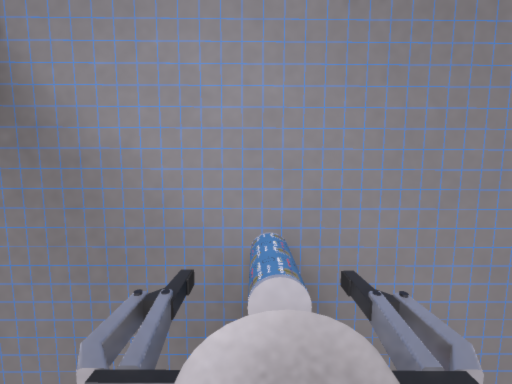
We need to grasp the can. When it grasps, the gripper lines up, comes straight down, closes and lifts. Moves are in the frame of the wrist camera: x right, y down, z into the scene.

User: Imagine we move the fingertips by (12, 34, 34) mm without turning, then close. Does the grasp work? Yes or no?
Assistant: Yes
